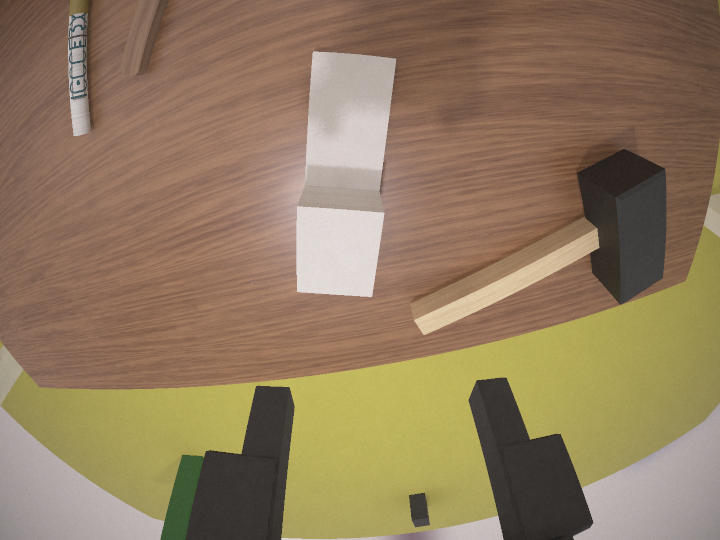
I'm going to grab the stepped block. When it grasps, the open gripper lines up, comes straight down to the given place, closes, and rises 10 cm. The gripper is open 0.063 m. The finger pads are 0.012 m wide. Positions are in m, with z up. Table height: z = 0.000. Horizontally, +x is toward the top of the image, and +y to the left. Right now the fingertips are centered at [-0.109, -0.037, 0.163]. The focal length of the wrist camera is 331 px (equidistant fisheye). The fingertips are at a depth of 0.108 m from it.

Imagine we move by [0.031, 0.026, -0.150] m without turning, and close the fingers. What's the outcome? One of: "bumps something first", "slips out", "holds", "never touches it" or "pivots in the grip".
never touches it
